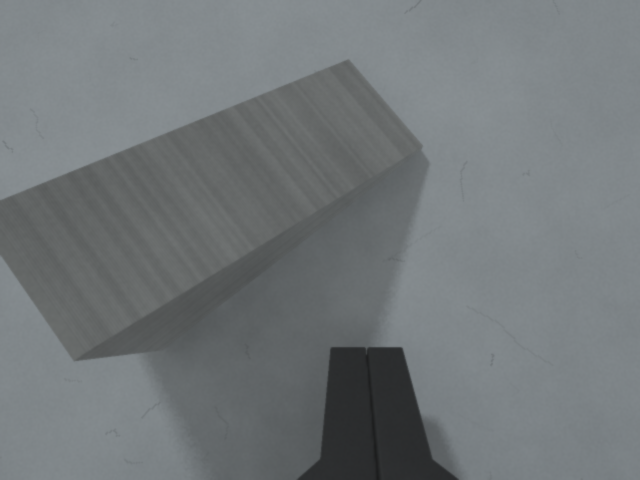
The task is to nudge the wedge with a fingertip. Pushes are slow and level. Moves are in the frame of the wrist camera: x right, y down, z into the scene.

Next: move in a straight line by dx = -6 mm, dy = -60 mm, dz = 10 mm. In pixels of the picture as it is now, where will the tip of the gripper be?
(338, 116)

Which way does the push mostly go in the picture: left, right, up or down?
up

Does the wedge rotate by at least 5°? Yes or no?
Yes
